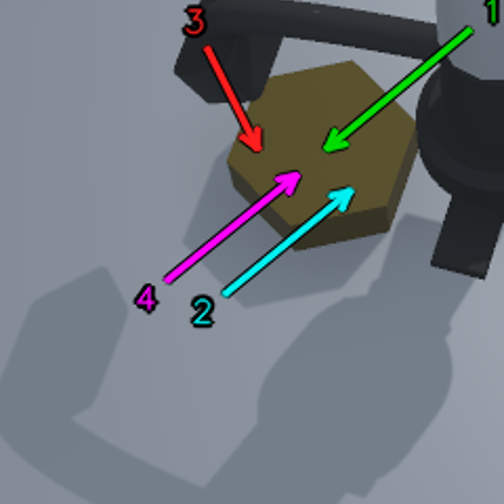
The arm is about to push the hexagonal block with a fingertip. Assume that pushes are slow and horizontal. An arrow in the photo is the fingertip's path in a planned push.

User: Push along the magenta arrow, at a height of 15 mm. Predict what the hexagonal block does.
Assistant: It slides along with almost no turn.
